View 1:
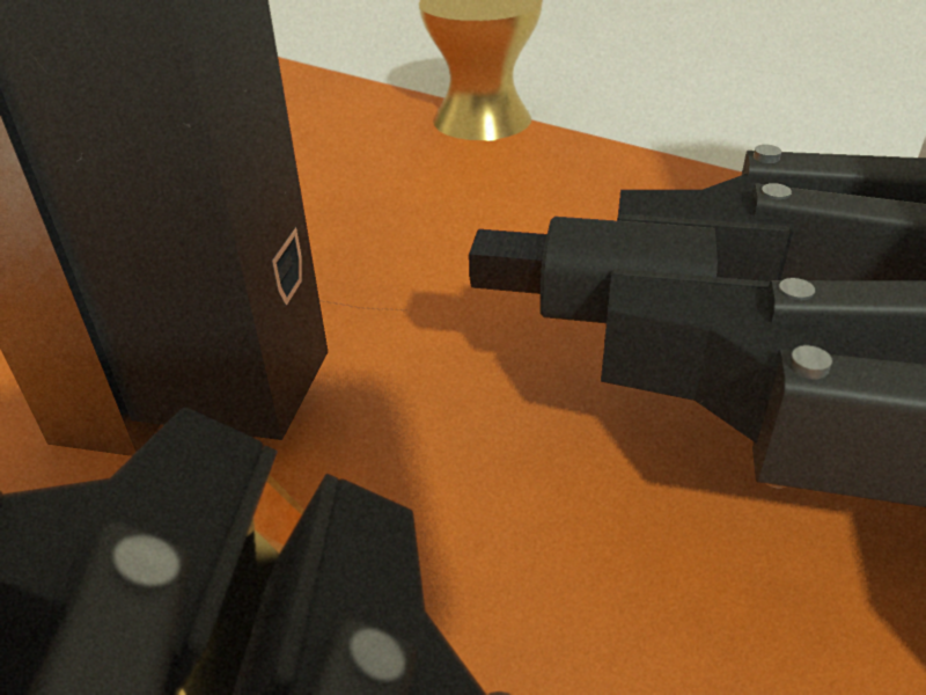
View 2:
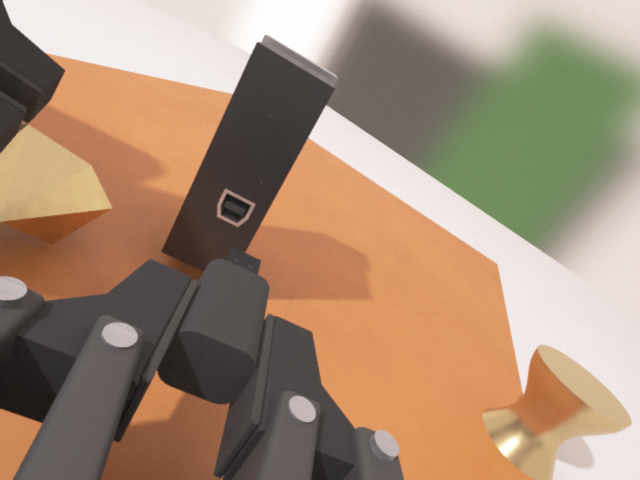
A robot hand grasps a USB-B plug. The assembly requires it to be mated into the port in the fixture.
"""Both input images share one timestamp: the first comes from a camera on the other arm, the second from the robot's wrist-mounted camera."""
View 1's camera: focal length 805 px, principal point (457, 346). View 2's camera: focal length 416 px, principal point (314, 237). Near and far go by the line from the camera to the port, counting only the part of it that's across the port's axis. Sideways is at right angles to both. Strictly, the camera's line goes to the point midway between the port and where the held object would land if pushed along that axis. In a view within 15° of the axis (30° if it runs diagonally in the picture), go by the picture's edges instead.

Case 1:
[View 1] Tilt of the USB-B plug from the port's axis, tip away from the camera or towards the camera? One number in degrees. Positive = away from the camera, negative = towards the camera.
0

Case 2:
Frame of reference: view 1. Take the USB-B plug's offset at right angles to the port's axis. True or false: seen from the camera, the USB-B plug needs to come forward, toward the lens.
True

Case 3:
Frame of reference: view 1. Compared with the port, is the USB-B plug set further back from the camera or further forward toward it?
Further back

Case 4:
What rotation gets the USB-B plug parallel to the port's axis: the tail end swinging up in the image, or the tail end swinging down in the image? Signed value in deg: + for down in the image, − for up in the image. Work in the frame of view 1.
0

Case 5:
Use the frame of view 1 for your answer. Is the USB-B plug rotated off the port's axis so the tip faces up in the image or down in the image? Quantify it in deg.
0°
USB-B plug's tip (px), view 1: (473, 260)
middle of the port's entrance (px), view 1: (289, 268)
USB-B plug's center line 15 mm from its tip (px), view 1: (564, 267)
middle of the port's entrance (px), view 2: (234, 209)
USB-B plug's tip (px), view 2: (240, 264)
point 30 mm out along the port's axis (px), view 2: (213, 252)
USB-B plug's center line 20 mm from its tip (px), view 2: (225, 309)
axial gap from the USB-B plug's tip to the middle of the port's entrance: 29.4 mm
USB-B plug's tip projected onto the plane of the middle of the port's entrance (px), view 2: (255, 220)
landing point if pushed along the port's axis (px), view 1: (305, 245)
